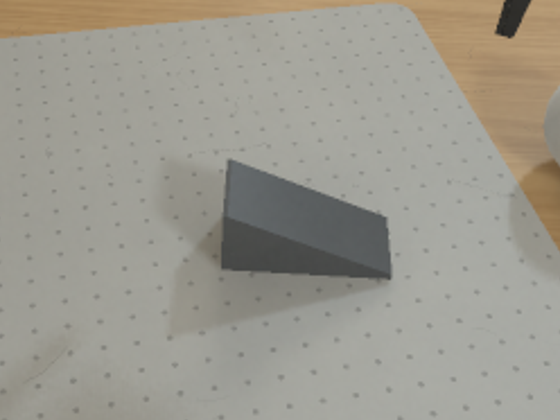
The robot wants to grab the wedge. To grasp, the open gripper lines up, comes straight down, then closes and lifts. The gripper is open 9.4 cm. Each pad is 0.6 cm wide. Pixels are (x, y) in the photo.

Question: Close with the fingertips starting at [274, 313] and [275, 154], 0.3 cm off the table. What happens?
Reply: It's held firmly, and lifts cleanly.
